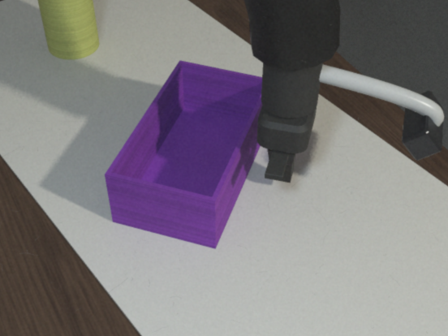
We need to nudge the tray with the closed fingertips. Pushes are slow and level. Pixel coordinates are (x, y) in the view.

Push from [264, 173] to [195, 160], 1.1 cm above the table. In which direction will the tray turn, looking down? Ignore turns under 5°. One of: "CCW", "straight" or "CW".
straight

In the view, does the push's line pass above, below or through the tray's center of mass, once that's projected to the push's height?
Through it

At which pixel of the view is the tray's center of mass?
[196, 153]

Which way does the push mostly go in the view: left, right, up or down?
left
